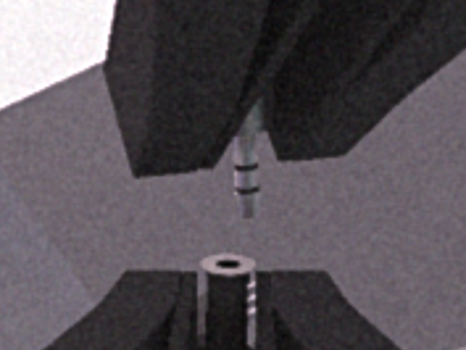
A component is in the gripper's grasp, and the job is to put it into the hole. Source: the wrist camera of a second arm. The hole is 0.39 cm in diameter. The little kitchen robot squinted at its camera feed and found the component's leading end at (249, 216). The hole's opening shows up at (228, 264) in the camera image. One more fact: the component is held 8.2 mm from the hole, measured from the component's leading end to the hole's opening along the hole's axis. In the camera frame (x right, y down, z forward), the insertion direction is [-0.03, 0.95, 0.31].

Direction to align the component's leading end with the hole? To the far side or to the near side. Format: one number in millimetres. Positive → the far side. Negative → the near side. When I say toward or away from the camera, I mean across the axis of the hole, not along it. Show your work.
Tip at (249, 216), hole at (228, 264)
Gap along the axis ≈ 8.2 mm
Pushed straight in, it lands at (248, 267)
Its miss has a component of 2.4 px to the near side
Scale that way ≈ 2.39 px/mm
Offset = 2.4 / 2.39 = 1.0 mm
Answer: 1.0
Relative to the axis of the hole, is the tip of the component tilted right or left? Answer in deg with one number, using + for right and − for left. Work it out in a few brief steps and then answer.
Tip at (249, 216)
10 mm back along its center line: (245, 153)
If it were straight, that would be at (251, 152)
The difference has a component of 6.7 px left
At about 6.82 px/mm, that's 6.7 / 6.82 = 1.0 mm
Its rear end leans asin(1.0 / 10) = 6° that way, so its tip points right
Answer: 6
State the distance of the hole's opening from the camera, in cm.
14.5 cm
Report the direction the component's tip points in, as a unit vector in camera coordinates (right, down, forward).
[0.07, 0.93, 0.36]
